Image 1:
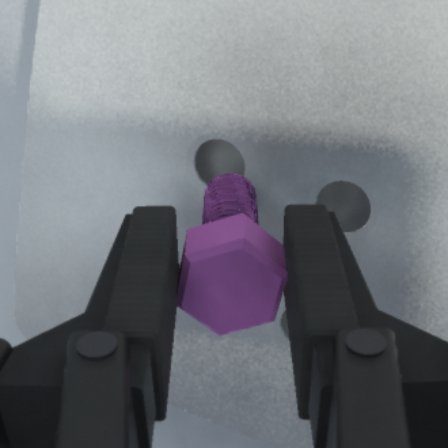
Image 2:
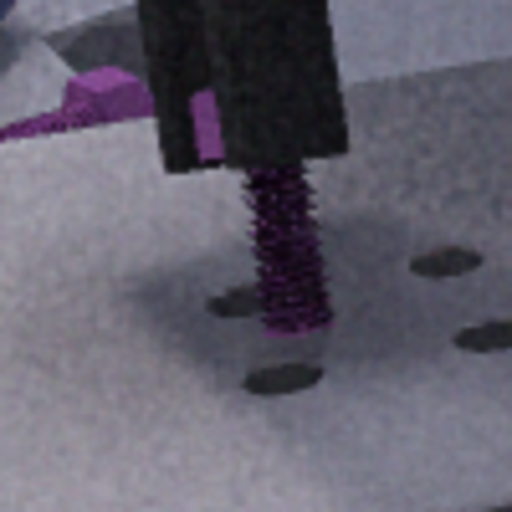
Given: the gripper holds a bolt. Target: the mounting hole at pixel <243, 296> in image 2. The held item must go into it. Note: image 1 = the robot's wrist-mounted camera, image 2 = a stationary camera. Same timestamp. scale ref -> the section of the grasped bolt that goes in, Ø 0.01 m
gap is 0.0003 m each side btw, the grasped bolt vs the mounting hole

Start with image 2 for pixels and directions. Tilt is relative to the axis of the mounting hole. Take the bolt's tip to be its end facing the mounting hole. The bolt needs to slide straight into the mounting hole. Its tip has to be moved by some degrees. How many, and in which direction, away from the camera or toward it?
20 degrees, away from the camera.

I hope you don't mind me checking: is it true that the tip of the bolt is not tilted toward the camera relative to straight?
No

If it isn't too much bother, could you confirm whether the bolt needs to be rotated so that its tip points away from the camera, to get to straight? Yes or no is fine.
Yes

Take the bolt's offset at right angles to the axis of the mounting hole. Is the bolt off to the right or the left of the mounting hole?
It's off to the right.

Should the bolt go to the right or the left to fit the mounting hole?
It should go to the left.

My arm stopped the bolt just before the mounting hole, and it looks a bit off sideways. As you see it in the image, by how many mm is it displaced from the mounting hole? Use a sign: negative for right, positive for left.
-6.6 mm

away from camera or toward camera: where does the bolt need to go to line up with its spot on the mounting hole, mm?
away from camera, 20.0 mm
